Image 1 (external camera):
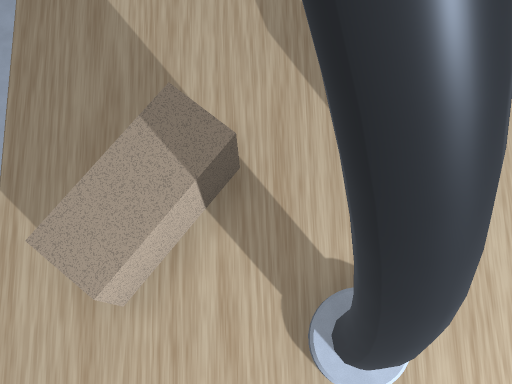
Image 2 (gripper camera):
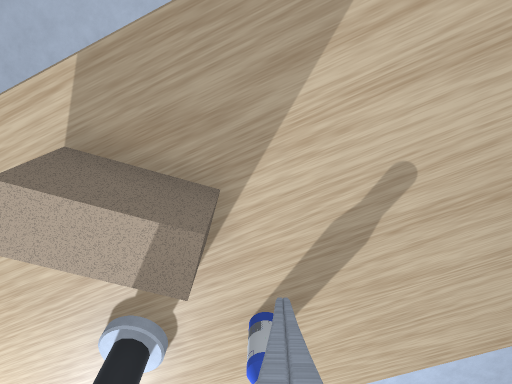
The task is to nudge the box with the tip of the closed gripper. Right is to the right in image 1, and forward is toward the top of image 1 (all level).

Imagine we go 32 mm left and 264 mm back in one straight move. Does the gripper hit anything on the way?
No.
